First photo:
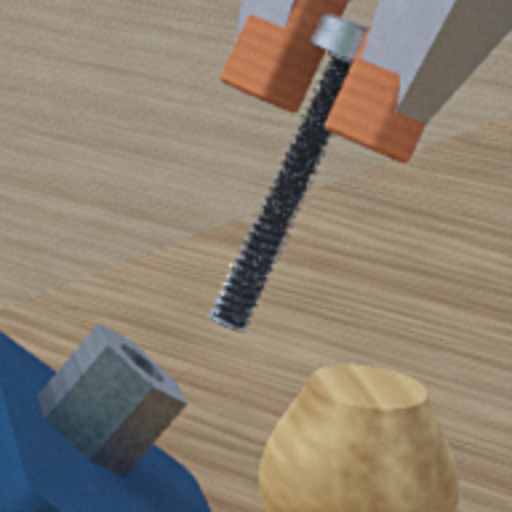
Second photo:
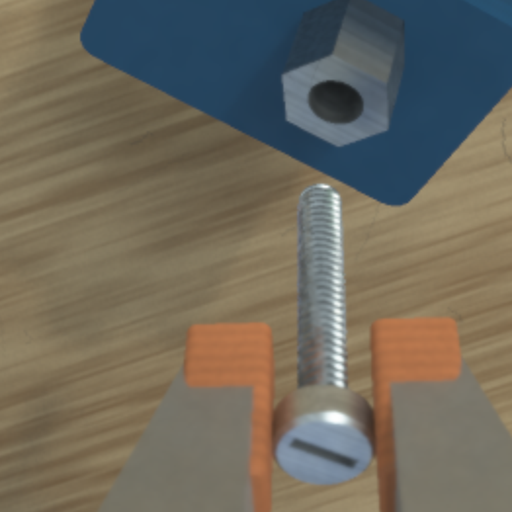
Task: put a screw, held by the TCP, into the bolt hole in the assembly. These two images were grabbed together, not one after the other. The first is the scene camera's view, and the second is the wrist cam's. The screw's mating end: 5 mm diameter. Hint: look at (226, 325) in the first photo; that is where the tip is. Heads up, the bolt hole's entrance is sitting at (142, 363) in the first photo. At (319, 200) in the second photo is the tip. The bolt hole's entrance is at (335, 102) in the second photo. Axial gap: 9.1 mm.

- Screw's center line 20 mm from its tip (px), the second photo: (321, 317)
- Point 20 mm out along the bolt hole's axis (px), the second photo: (297, 229)
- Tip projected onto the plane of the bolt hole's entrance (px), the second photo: (335, 145)

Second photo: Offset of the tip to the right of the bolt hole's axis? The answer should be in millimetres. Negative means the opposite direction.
1.4
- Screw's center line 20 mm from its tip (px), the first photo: (297, 170)

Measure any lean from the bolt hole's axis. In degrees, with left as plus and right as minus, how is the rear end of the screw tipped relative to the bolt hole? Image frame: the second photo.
-10°

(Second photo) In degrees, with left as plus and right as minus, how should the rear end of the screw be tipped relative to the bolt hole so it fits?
+10°

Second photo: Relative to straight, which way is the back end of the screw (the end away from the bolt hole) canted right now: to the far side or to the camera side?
Camera side

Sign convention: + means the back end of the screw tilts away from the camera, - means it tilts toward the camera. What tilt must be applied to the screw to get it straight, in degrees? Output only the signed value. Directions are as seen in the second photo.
+12
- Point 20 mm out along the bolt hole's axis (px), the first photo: (254, 233)
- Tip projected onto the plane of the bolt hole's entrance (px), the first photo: (177, 382)

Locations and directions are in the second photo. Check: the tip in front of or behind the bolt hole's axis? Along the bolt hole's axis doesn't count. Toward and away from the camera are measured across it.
Behind

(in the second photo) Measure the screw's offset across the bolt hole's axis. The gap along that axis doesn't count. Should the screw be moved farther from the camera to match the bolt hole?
No

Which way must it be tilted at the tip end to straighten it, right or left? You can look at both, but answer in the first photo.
left
